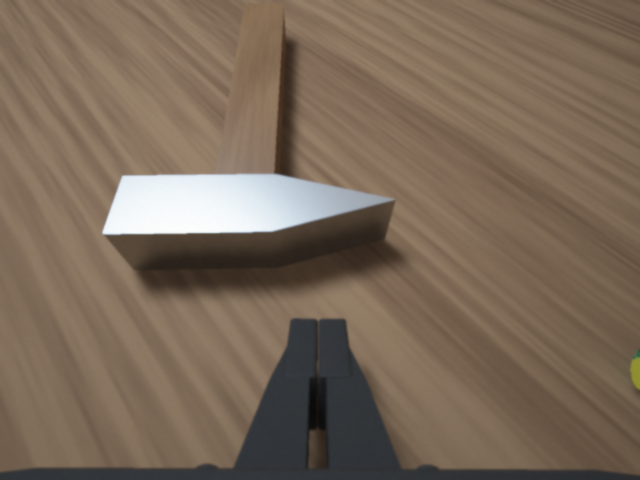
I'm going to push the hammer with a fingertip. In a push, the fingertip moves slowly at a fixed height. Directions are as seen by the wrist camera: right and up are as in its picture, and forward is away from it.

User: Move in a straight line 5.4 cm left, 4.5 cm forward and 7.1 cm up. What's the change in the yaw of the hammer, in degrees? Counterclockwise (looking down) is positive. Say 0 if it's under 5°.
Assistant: 0

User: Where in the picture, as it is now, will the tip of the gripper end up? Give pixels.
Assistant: (196, 155)

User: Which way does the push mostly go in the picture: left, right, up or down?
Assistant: up

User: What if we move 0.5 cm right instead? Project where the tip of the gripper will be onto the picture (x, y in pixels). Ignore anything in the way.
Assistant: (334, 342)

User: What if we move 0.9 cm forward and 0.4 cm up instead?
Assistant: (318, 323)

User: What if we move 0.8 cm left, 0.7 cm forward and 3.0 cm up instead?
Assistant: (293, 249)

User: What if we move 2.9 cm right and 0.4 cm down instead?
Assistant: (407, 355)
